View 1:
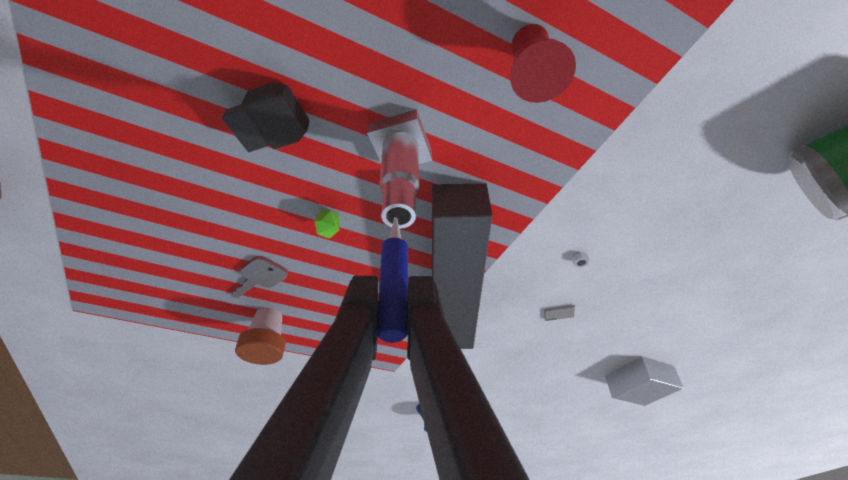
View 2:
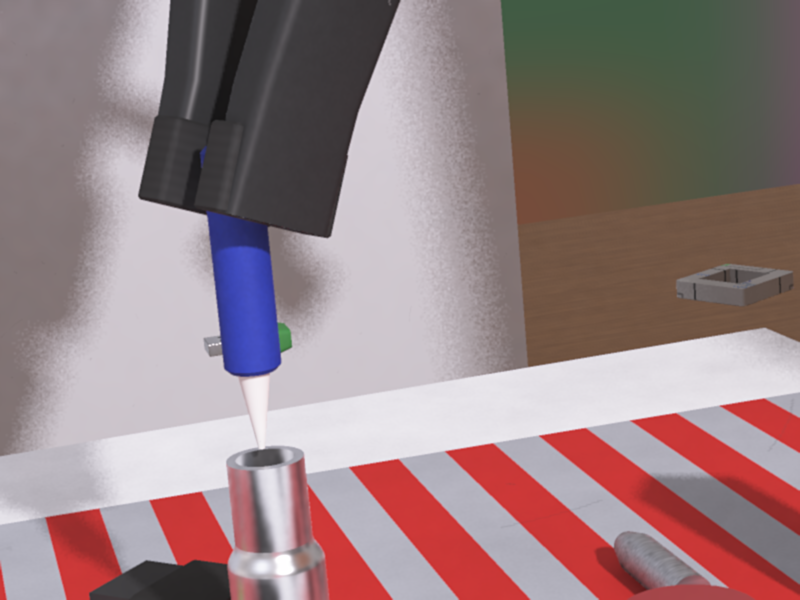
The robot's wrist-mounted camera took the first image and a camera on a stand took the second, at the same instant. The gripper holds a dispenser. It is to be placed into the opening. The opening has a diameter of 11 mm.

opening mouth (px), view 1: (398, 216)
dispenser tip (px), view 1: (395, 218)
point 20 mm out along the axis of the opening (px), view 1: (397, 251)
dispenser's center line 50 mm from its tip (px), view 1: (392, 318)
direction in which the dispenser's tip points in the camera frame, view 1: [-0.03, -0.74, 0.67]
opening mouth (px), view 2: (265, 457)
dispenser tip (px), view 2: (261, 448)
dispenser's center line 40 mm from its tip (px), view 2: (239, 237)
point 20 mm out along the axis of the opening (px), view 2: (253, 353)
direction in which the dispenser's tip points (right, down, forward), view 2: [0.08, 0.97, 0.22]
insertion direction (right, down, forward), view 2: [0.09, 0.97, 0.22]
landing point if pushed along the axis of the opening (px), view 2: (262, 456)
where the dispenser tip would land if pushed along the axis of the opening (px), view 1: (395, 215)
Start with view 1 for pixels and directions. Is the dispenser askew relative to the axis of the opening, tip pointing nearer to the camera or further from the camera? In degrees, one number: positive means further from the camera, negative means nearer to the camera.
0
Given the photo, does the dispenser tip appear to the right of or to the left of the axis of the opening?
left
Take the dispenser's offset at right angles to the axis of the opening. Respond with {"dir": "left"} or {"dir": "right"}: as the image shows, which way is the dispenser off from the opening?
{"dir": "left"}
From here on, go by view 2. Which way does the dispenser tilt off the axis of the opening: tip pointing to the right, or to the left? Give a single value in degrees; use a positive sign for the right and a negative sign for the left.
0
